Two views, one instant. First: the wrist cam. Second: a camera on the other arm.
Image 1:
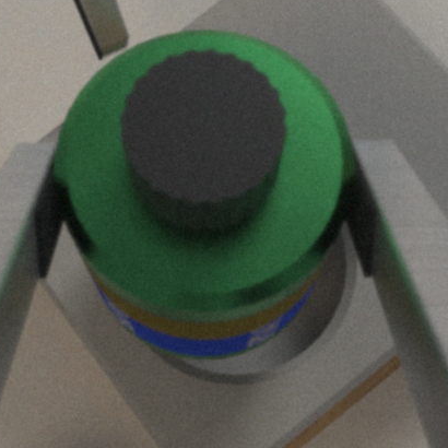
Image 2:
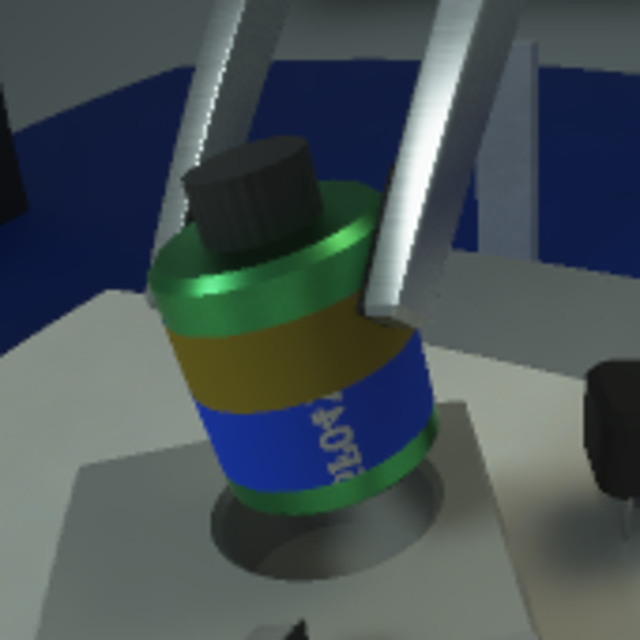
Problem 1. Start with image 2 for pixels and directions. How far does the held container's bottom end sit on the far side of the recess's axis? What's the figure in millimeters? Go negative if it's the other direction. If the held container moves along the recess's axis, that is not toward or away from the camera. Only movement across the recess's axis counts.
-3.2
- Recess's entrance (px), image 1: [234, 260]
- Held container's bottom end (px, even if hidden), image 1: [204, 248]
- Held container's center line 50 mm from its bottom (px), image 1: [203, 151]
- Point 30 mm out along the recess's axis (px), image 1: [221, 231]
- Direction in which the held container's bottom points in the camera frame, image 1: [0.03, 0.34, 0.94]
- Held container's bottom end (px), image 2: [334, 451]
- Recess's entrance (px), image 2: [325, 501]
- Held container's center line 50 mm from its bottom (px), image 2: [259, 211]
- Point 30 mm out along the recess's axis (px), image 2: [302, 371]
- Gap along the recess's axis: 13.5 mm
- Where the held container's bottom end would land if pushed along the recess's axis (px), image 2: [343, 507]
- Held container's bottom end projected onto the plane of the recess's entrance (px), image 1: [211, 260]
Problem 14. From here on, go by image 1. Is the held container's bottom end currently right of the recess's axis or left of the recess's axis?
Left
